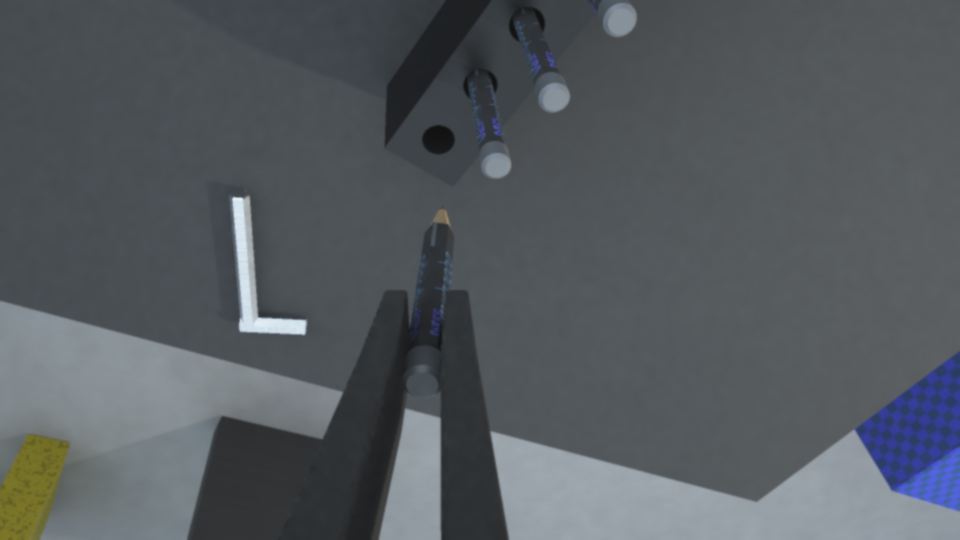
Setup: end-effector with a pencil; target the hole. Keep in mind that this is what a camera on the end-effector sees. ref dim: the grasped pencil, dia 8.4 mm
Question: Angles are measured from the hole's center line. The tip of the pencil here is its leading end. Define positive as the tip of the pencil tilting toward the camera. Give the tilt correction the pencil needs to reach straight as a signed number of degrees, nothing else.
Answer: 11

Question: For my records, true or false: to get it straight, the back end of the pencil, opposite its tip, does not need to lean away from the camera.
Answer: False

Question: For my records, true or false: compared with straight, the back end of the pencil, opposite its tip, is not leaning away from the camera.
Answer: True

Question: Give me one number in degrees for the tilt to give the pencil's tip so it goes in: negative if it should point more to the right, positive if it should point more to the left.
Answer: +5°

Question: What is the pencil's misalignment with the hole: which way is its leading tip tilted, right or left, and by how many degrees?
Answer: Right, 5 degrees

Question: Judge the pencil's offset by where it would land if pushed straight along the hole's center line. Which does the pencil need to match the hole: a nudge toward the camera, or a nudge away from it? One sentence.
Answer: It needs a nudge away from the camera.

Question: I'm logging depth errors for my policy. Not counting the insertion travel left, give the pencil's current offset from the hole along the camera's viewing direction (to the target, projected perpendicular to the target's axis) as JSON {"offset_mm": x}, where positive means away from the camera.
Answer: {"offset_mm": -0.7}

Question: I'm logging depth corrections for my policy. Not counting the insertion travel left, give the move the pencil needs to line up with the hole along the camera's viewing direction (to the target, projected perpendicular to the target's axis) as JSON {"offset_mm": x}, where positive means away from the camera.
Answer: {"offset_mm": 0.7}
